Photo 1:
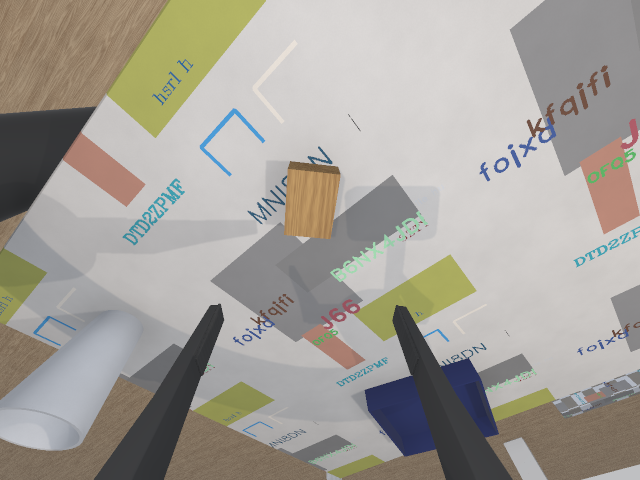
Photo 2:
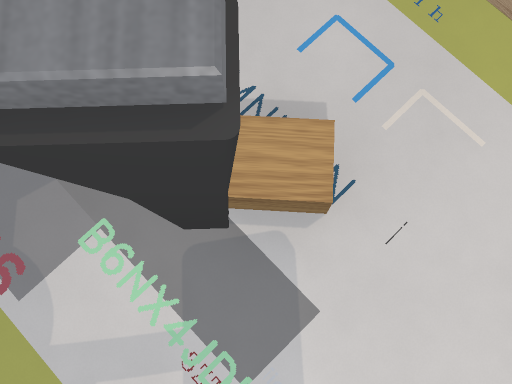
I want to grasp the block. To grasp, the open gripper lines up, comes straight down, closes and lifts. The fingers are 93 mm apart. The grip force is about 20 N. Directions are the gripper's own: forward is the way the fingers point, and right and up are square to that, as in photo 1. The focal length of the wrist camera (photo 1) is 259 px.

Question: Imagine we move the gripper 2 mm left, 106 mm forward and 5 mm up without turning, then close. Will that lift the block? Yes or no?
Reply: Yes

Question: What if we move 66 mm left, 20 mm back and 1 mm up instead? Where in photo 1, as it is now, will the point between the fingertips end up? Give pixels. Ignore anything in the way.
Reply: (167, 340)

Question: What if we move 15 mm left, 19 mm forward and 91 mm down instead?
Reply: (289, 378)

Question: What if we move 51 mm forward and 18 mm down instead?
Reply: (309, 279)

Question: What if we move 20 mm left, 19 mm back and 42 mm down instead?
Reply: (272, 392)
